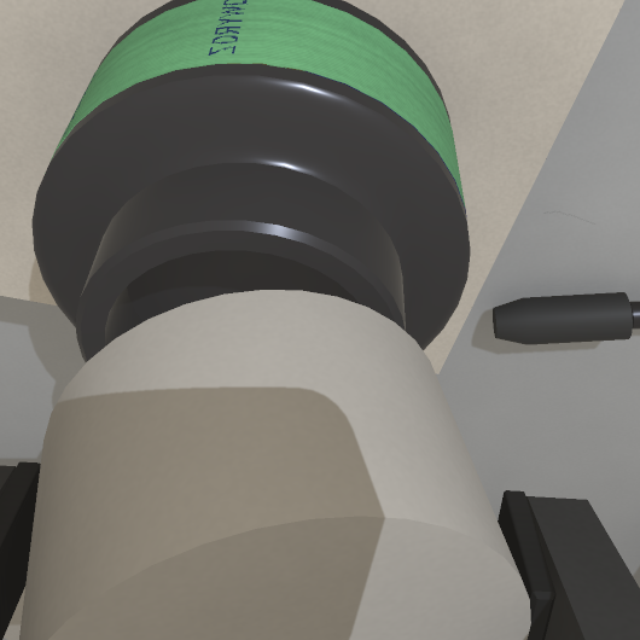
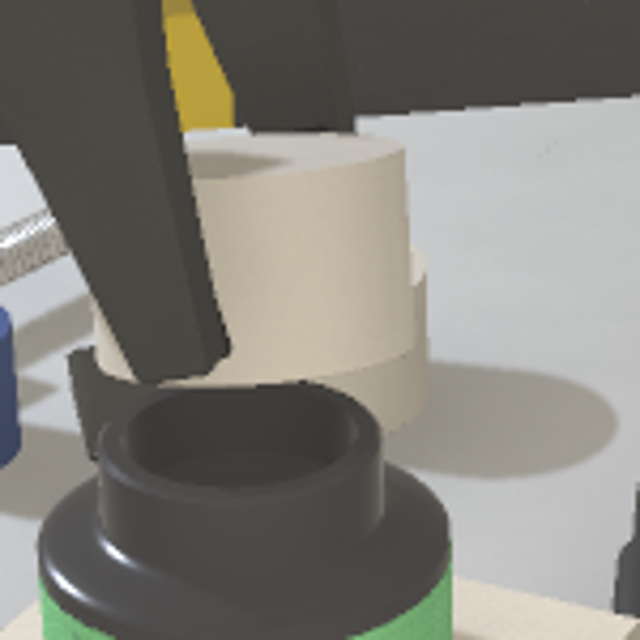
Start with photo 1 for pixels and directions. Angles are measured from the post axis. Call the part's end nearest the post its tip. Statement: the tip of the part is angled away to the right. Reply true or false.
false
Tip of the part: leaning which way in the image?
Left
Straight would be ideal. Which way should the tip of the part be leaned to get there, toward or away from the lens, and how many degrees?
Toward the lens, 7°
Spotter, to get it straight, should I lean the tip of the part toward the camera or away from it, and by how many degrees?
Toward the camera, 7°
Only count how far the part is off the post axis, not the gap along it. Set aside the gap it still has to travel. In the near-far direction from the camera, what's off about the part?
It's too far from the camera.
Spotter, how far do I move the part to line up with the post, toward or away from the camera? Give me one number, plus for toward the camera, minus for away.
+2 mm
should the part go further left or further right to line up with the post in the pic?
further left
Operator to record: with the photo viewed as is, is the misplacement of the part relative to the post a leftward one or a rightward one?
Rightward
